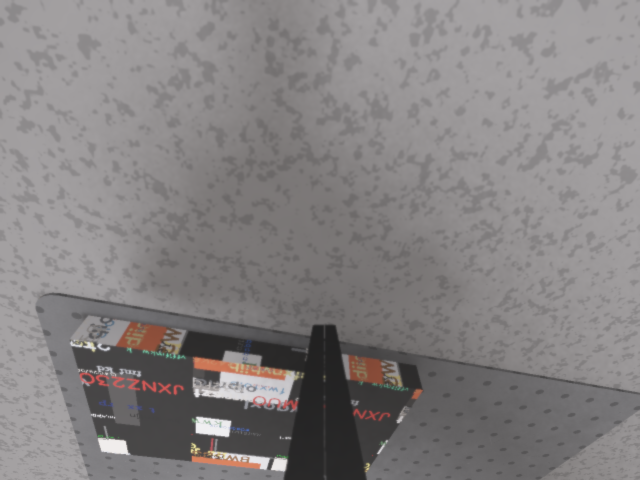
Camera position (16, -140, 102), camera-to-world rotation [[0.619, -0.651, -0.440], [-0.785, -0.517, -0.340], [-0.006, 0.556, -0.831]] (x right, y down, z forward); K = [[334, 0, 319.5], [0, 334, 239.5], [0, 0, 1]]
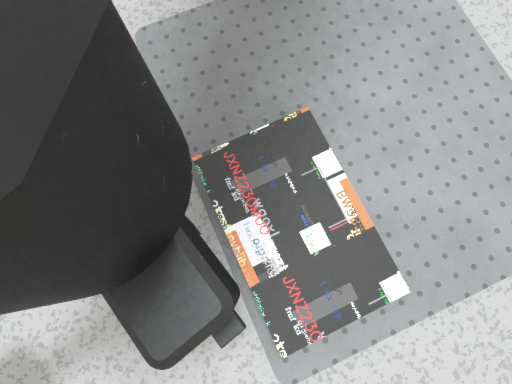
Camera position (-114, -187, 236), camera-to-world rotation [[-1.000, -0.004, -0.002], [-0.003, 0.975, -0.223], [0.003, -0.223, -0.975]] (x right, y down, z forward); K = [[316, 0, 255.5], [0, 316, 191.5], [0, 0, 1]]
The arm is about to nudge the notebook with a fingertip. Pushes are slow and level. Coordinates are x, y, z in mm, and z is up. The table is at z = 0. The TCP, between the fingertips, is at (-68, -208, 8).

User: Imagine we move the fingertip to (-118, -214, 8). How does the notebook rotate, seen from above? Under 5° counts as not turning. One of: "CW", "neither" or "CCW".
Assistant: neither
